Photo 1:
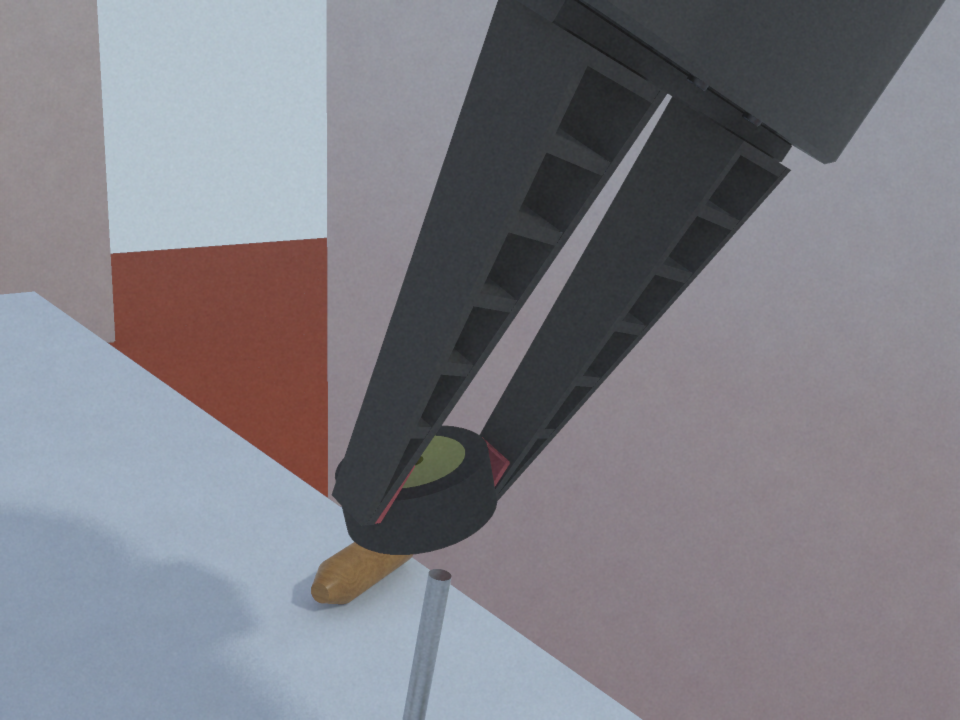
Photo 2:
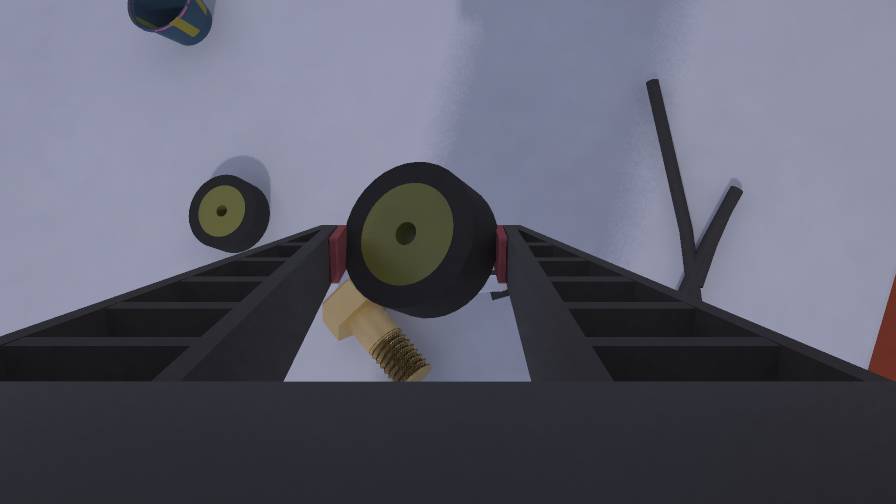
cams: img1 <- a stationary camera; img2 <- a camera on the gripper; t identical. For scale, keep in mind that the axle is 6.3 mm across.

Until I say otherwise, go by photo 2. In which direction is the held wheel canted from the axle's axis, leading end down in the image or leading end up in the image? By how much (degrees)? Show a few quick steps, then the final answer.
Leading end at (434,248)
10 mm back along its center line: (417,239)
If it were straight, that would be at (425,247)
The difference has a component of 7.7 px up in the image
At about 3.61 px/mm, that's 7.7 / 3.61 = 2.1 mm
Its back end leans asin(2.1 / 10) = 12° that way, so its leading end points down in the image
So: down, 12°
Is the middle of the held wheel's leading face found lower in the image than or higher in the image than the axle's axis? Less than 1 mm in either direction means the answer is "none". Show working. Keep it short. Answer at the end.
Leading end at (434,248), axle at (439,284)
Gap along the axis ≈ 13.1 mm
Pushed straight on, it lands at (444,250)
Its miss has a component of 33.3 px up in the image
Scale that way ≈ 3.25 px/mm
Offset = 33.3 / 3.25 = 10.2 mm
So: higher
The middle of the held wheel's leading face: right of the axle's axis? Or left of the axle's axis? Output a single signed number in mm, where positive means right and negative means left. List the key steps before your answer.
Leading end at (434,248), axle at (439,284)
Gap along the axis ≈ 13.1 mm
Pushed straight on, it lands at (444,250)
Its miss has a component of 5.3 px right
Scale that way ≈ 3.16 px/mm
Offset = 5.3 / 3.16 = 1.7 mm
So: 1.7
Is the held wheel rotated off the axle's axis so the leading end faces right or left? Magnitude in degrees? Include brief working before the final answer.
Leading end at (434,248)
10 mm back along its center line: (417,239)
If it were straight, that would be at (425,247)
The difference has a component of 8.9 px left
At about 3.5 px/mm, that's 8.9 / 3.5 = 2.5 mm
Its back end leans asin(2.5 / 10) = 14° that way, so its leading end points right
So: right, 14°
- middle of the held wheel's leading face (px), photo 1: (422,514)
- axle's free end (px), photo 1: (440,574)
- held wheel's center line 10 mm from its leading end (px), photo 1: (415,482)
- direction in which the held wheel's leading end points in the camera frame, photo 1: [0.16, 0.91, 0.38]
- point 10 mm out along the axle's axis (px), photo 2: (431,284)
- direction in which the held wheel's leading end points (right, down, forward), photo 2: [0.46, 0.25, 0.85]
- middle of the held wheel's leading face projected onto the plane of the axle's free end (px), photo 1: (415,557)
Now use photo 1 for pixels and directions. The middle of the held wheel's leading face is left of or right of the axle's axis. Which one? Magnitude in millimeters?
left, 7.4 mm
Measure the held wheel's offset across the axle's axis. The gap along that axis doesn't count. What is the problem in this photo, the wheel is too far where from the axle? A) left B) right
A
